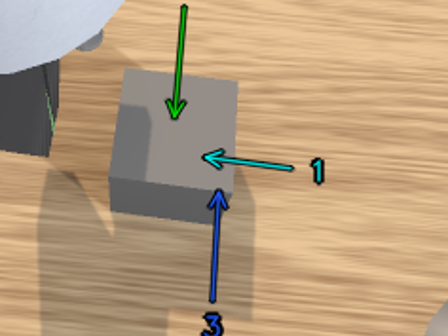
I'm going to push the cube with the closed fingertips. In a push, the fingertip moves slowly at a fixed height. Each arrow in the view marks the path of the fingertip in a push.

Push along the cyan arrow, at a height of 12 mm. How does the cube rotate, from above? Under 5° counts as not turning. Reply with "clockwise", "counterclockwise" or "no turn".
no turn
